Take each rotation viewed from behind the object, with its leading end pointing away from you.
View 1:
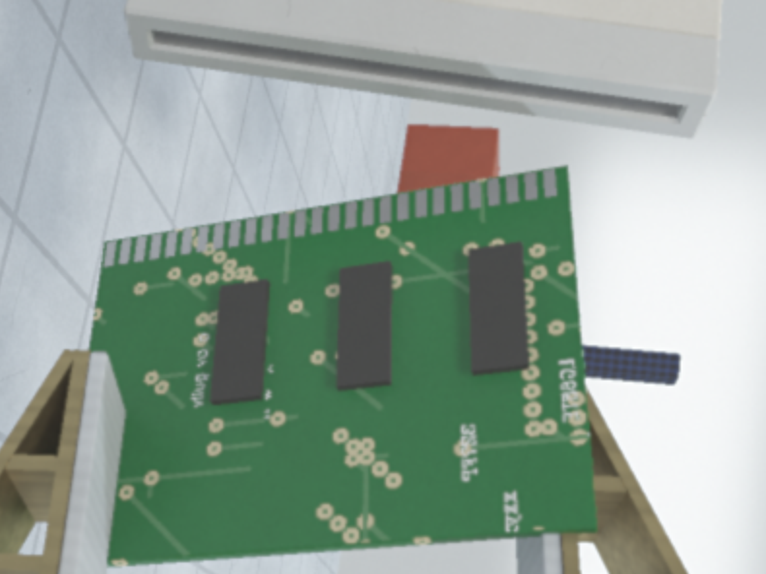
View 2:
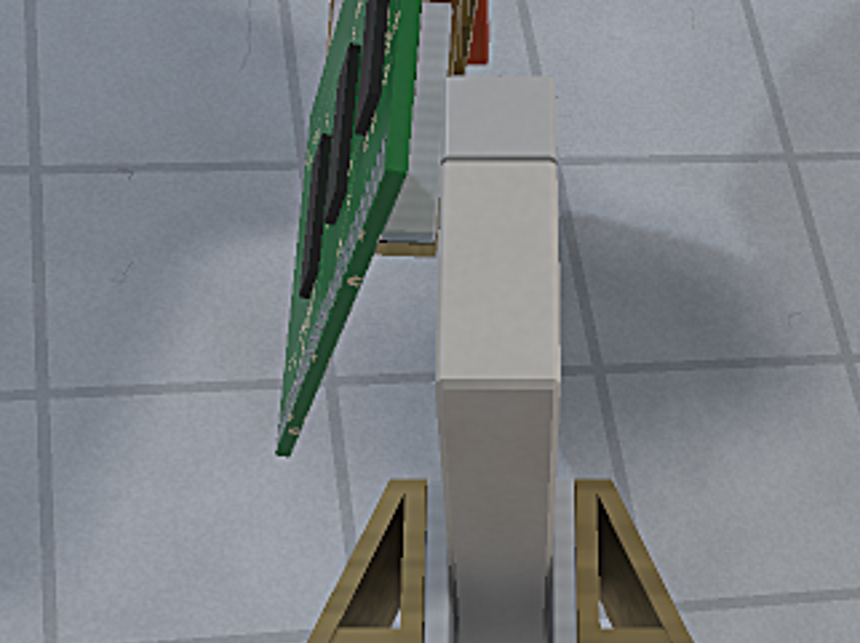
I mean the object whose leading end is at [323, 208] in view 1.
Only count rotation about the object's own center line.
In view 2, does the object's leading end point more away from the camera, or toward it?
toward

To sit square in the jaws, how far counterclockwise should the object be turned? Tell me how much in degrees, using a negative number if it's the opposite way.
-17.1
